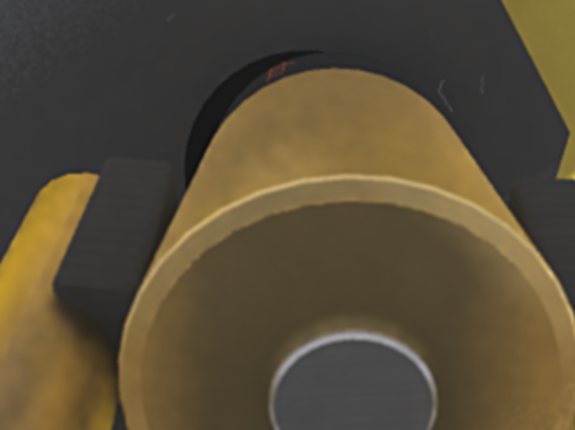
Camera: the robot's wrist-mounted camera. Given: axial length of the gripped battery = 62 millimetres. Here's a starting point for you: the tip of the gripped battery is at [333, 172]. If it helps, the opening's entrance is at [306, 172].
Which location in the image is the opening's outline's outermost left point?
[184, 172]
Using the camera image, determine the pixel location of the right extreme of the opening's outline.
[428, 170]
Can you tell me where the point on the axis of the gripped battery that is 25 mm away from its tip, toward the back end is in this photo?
[338, 233]
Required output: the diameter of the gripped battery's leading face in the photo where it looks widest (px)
244 px
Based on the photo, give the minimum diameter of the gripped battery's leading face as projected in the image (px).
232 px
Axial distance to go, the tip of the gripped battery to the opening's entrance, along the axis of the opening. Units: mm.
Unclear from nearly end-on: about 0 to 6 mm. A side view would help.
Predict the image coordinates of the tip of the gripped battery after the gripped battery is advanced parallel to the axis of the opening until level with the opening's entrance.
[333, 171]
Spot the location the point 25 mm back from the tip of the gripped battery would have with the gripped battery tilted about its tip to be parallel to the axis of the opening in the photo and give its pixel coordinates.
[339, 215]
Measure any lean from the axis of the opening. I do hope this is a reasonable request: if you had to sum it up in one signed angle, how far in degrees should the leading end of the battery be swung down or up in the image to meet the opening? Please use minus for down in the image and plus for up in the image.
-5°
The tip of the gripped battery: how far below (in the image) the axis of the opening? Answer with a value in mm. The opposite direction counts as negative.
-0.2
